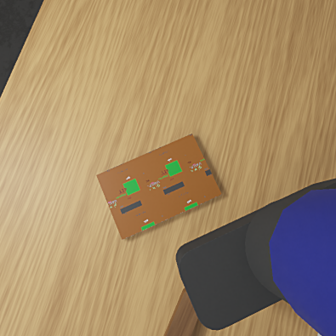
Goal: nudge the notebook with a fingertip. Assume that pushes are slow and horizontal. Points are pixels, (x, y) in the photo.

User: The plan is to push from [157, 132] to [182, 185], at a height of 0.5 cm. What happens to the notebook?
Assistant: It slides, and turns clockwise by about 30° (seen from above).
